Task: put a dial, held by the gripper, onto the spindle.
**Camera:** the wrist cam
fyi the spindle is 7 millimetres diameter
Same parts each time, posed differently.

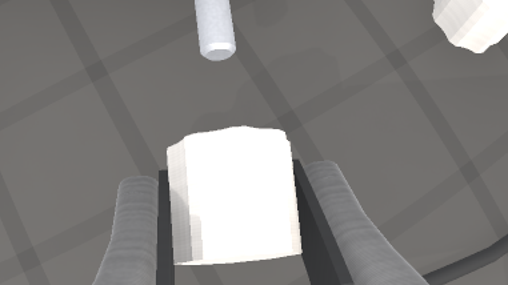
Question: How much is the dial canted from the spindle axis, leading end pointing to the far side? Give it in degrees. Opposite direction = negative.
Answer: 0
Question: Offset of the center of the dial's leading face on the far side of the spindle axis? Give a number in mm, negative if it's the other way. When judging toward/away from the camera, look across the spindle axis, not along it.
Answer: 0
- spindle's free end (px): (218, 54)
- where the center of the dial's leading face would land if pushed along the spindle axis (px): (218, 54)

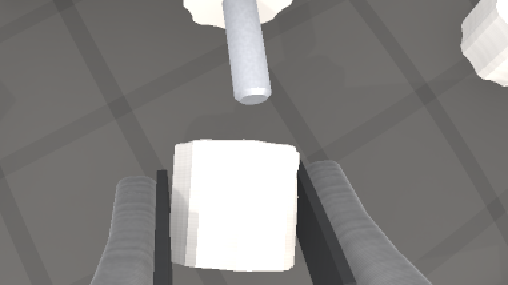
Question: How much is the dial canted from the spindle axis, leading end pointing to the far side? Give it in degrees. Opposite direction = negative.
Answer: -7
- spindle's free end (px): (253, 99)
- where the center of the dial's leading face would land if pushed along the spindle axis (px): (232, 101)

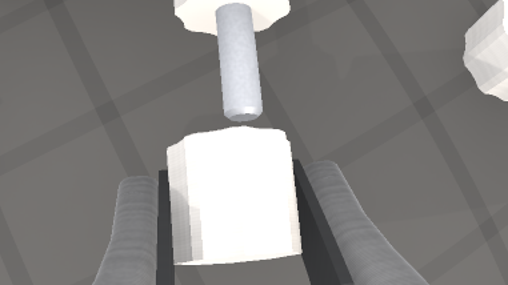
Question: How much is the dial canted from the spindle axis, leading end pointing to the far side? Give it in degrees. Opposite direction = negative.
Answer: 3
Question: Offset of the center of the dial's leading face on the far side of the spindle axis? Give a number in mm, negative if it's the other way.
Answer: 3
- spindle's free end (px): (243, 117)
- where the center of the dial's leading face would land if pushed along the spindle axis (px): (227, 122)
